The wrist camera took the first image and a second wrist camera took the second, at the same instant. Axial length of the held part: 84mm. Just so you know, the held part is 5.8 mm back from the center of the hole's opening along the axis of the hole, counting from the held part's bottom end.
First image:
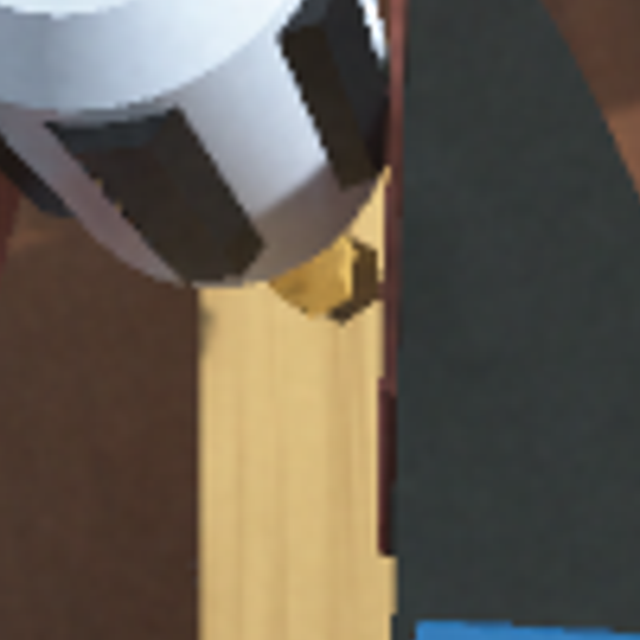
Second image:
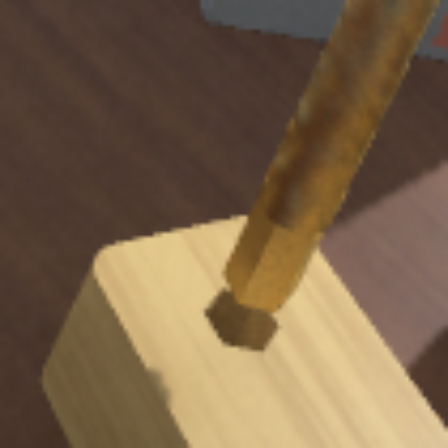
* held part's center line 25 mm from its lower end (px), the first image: [272, 196]
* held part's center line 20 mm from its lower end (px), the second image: [336, 118]
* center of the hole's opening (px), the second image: [241, 319]
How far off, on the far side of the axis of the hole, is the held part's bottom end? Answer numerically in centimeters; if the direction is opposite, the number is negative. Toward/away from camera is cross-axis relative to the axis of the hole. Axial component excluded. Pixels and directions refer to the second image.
-0.2
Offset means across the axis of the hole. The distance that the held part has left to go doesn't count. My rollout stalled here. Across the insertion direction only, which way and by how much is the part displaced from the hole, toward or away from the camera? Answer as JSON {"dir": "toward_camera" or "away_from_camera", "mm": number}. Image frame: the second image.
{"dir": "toward_camera", "mm": 2}
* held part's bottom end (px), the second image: [257, 285]
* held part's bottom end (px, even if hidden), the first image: [315, 273]
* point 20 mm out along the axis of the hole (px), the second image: [326, 158]
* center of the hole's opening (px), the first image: [339, 275]
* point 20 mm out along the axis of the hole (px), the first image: [322, 219]
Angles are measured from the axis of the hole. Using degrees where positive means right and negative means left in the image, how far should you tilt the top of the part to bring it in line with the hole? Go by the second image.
2°
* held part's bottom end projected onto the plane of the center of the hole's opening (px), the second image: [233, 331]
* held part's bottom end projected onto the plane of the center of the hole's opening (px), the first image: [320, 288]
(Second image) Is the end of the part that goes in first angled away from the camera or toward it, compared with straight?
away
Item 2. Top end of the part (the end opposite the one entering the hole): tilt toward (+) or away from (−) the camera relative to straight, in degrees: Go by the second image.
2°
